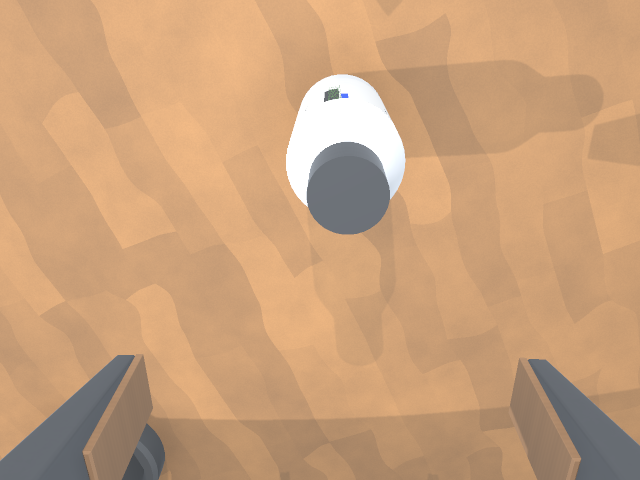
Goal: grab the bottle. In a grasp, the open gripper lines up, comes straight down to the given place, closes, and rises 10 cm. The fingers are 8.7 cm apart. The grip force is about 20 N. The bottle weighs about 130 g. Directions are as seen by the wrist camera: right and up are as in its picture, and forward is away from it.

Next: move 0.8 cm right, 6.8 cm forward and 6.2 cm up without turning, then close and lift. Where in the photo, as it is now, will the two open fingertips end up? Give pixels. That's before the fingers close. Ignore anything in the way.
(231, 163) and (466, 164)

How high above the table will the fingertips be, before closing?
10.3 cm

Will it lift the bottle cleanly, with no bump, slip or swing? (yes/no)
yes
